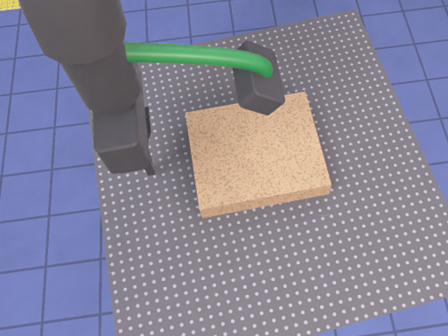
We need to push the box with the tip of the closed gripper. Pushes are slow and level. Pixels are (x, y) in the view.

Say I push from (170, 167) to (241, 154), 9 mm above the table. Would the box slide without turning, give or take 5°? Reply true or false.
true
